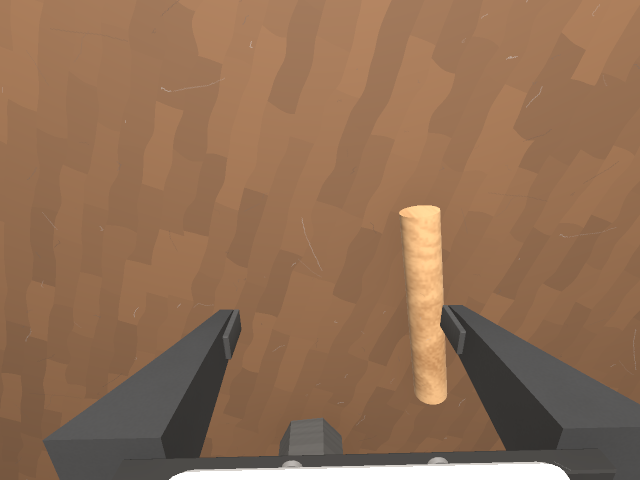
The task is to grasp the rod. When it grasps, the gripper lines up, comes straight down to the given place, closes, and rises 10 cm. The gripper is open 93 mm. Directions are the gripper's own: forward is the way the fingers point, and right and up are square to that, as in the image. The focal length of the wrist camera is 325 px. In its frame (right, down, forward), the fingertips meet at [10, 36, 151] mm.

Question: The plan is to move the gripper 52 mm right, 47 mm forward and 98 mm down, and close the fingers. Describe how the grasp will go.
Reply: A finger catches its edge, and pushes it aside.
